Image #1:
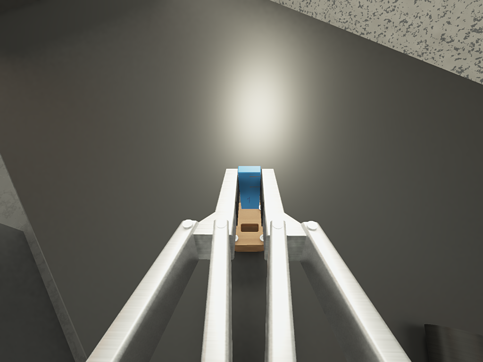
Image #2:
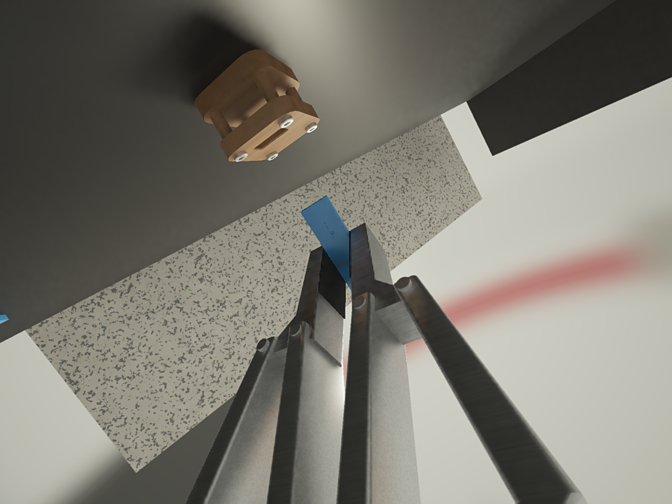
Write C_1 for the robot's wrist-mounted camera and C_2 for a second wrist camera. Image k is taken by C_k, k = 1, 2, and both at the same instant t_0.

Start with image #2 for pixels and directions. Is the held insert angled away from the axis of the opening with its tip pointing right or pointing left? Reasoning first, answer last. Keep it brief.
Tip at (313, 203)
30 mm back along its center line: (348, 258)
If it were straight, that would be at (346, 260)
The difference has a component of 2.5 px right
At about 2.17 px/mm, that's 2.5 / 2.17 = 1.2 mm
Its rear end leans asin(1.2 / 30) = 2° that way, so its tip points left
So: Left
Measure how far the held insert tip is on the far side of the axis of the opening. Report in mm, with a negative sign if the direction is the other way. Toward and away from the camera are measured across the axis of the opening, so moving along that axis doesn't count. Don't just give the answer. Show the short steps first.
Image #2: tip at (313, 203), opening at (270, 139)
Image #1: tip at (250, 206), opening at (249, 227)
Let g be the gap along the axis, d the offset away from image #2's camera, and s the offset to the right in image #2
s ≈ 1.9 mm
In image #2 it looks 31.2 mm out along the axis: 0.96 g + 0.27 d = 31.2
In image #1 it looks 15.9 mm out along the axis: 0.32 g + 0.89 d + 0.33 s = 15.9
Solving: g = 30.8 mm, d = 6.1 mm
So: 6.1
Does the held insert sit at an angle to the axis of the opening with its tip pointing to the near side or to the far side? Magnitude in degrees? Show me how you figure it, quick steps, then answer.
If it were straight, the held insert would be seen about 88° from end-on
It's seen about 91° from end-on
Its rear end leans 91 - 88 = 3° to the far side, so its tip points to the near side
So: 3° to the near side
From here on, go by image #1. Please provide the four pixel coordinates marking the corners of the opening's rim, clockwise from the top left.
(240, 224), (258, 223), (258, 231), (240, 231)
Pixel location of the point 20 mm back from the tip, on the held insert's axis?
(249, 192)
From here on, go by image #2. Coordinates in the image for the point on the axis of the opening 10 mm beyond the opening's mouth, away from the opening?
(283, 161)
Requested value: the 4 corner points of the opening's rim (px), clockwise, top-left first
(253, 149), (281, 128), (288, 129), (261, 149)
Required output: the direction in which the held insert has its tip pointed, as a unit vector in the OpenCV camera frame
[-0.53, -0.83, -0.19]
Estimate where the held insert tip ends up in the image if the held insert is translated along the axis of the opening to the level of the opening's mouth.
(276, 140)
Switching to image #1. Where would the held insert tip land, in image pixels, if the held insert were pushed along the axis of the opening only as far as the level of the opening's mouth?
(250, 220)
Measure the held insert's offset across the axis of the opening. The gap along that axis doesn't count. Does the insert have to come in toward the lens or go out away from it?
in
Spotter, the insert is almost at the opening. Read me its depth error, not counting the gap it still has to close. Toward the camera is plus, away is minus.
-6.4 mm
